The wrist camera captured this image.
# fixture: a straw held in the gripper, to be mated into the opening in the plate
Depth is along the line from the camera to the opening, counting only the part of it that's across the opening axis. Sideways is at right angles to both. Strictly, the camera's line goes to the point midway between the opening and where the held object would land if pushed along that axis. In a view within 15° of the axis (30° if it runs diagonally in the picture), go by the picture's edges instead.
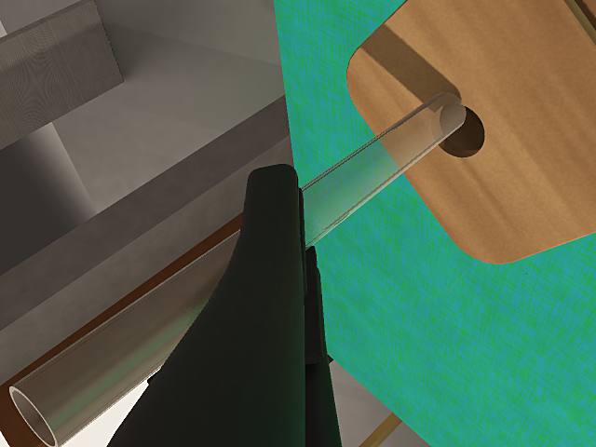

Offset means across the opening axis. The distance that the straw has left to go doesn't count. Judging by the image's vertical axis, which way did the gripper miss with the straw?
Up

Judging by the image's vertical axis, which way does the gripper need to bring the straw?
Down

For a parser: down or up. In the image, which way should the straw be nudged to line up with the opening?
down

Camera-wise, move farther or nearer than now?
Farther

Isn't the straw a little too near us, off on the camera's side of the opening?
Yes

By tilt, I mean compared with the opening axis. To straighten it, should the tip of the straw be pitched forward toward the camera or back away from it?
The tip should be pitched forward toward the camera.
